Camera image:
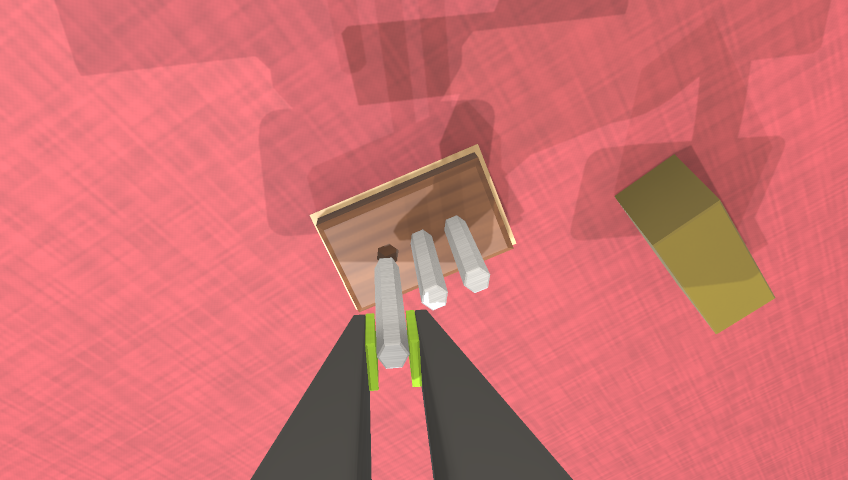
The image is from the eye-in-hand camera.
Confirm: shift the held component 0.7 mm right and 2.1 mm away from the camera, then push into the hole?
No. Turn the held component 19° counterclockwise, as seen from its rear end. Then make that move, and slide it straight in.
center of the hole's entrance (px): [387, 254]
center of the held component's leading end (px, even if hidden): [386, 267]
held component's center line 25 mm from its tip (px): [389, 300]
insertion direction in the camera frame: [-0.08, -0.32, 0.94]
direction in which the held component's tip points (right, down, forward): [-0.08, -0.32, 0.94]
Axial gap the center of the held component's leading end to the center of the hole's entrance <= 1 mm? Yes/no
no
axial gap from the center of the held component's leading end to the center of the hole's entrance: 17.0 mm
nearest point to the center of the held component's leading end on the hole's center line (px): [389, 273]
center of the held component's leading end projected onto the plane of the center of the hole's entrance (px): [385, 248]
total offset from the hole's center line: 2.2 mm
